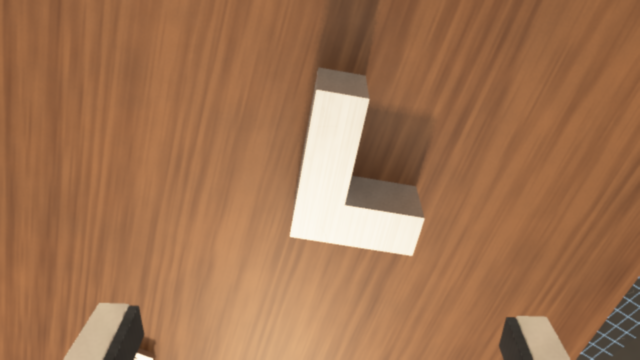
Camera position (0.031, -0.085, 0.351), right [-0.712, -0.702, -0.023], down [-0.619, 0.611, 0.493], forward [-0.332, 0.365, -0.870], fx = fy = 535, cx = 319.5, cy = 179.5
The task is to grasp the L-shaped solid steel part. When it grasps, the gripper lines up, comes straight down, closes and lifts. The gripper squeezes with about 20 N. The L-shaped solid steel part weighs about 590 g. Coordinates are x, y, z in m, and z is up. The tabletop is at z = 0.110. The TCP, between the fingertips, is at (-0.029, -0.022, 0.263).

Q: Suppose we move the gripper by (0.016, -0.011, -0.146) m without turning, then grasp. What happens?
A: The fingers miss it, and close on air.
